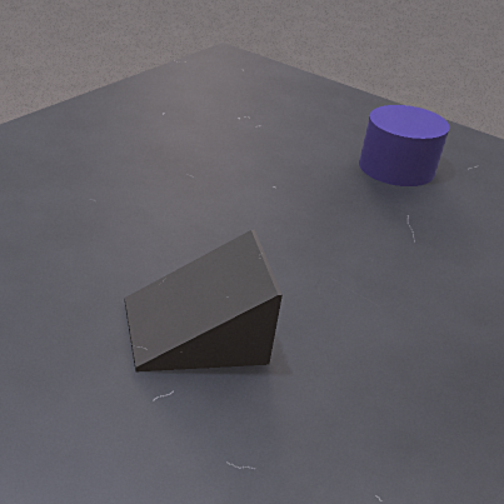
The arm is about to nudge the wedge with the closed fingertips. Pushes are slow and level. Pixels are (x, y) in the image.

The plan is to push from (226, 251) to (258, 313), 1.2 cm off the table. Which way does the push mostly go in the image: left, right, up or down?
down

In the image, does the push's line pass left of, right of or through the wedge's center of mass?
Right of it

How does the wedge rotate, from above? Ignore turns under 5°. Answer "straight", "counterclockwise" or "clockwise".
clockwise
